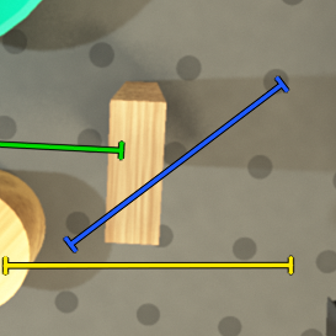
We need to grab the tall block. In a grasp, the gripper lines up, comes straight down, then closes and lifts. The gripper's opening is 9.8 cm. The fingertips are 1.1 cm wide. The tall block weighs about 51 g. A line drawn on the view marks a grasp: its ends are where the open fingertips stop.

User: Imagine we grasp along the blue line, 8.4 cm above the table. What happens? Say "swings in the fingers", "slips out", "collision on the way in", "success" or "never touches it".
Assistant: success
